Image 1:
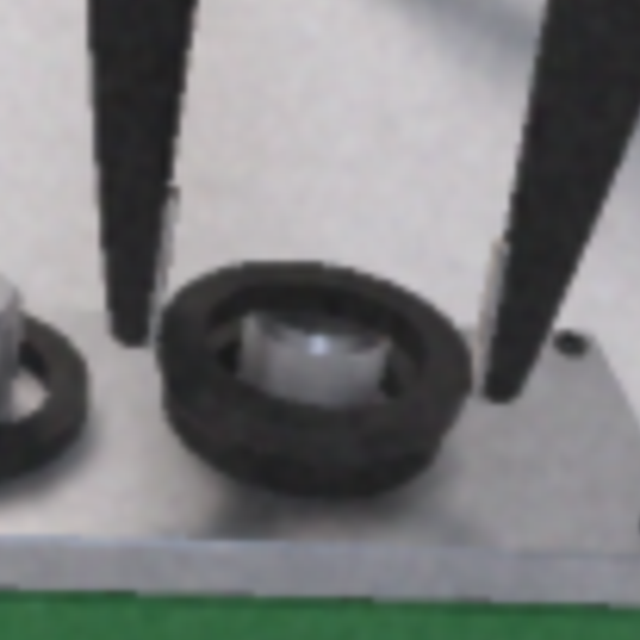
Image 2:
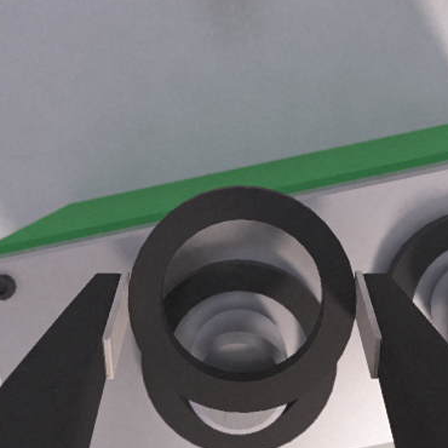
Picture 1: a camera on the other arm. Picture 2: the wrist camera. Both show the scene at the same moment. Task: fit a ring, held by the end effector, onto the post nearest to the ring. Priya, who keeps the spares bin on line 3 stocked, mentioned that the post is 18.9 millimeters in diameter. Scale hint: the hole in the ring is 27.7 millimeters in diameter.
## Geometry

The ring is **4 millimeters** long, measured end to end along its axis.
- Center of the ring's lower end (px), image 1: (310, 371)
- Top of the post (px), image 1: (321, 305)
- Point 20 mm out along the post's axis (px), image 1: (346, 169)
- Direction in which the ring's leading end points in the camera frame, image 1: [-0.10, 0.82, 0.56]
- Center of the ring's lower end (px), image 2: (242, 294)
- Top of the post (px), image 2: (238, 386)
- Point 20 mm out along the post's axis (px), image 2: (237, 440)
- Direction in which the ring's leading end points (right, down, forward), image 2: [0.00, -0.07, 1.00]
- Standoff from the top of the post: 0.3 mm
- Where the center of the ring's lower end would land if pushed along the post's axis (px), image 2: (242, 294)
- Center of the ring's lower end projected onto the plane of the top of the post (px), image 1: (310, 373)

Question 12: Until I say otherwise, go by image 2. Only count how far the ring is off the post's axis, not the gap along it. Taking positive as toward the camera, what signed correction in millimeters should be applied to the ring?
-16.6 mm

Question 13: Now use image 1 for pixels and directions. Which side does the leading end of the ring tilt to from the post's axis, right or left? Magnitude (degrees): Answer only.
0 deg
